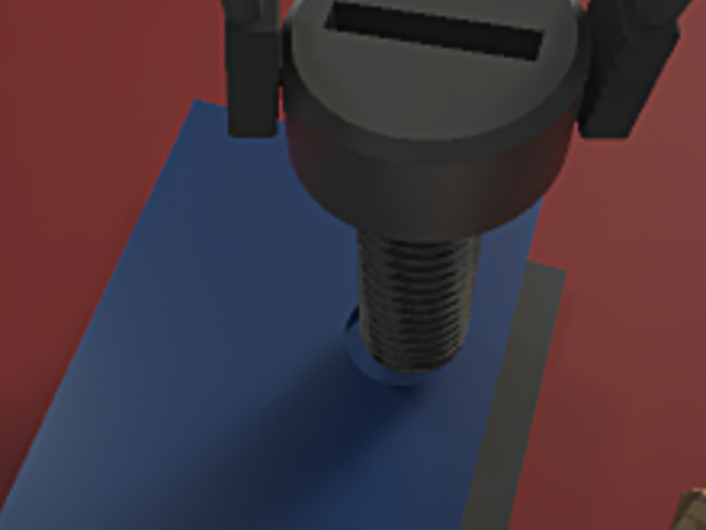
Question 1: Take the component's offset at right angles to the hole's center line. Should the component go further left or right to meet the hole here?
left
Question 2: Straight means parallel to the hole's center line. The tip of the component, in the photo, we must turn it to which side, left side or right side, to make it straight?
left
